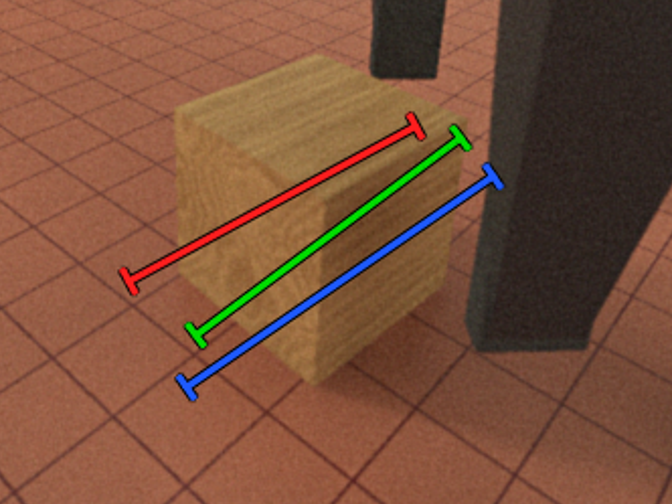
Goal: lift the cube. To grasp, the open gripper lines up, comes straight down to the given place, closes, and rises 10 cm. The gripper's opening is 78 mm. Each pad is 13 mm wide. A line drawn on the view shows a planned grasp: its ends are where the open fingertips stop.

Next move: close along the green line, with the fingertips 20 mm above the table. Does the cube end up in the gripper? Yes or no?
Yes
